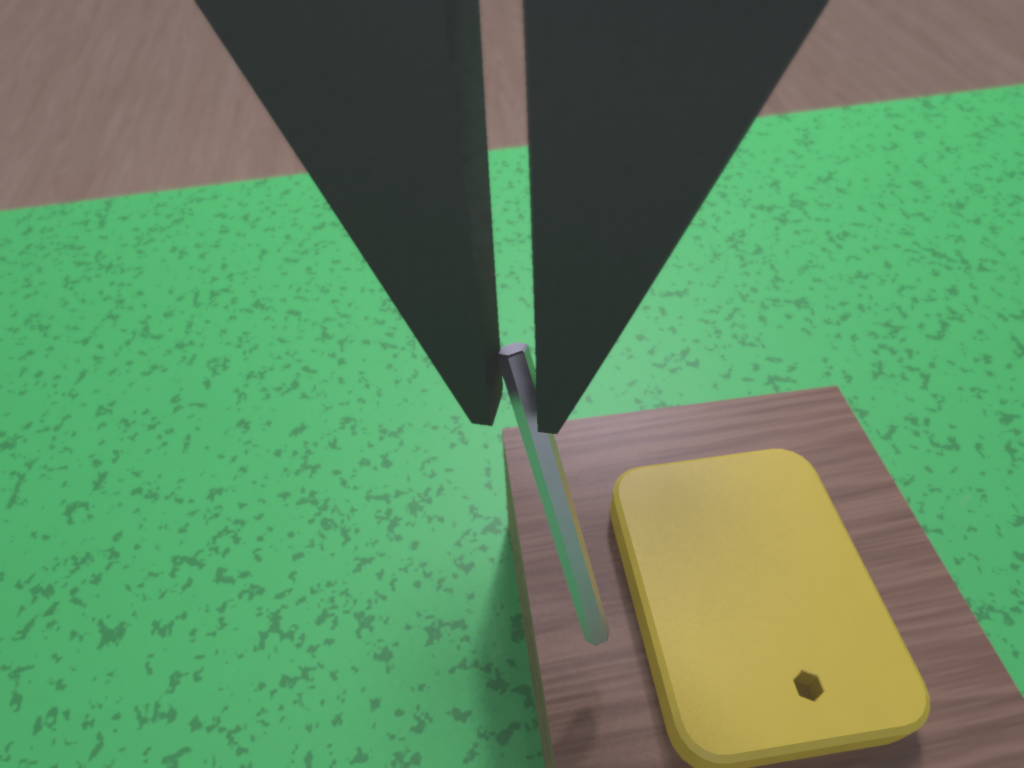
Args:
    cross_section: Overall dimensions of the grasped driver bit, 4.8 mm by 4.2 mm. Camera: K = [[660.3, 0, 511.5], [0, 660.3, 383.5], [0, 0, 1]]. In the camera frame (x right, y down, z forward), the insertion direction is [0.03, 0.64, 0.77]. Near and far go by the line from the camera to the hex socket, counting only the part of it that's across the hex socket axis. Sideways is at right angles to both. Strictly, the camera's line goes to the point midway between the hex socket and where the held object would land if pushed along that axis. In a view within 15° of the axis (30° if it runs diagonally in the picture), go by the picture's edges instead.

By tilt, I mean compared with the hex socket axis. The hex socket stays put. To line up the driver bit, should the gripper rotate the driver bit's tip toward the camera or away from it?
Rotate the tip 10° away from the camera.
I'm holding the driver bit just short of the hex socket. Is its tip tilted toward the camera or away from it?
Toward the camera.
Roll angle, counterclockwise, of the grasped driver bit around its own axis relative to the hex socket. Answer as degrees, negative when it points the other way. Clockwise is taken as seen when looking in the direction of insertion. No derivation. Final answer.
-20
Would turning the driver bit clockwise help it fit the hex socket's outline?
No.
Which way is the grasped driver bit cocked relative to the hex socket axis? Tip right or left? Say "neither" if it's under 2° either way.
right
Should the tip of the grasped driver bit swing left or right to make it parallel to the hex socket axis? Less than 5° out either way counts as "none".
left
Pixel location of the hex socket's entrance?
(808, 685)
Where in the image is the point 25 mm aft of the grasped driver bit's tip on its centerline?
(565, 527)
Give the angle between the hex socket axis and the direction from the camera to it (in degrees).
25°
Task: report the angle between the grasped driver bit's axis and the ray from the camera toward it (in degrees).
43°
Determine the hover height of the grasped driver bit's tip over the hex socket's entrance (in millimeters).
4 mm
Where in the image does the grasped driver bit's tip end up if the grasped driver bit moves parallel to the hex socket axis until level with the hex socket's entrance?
(596, 643)
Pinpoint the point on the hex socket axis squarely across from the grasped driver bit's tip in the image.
(815, 679)
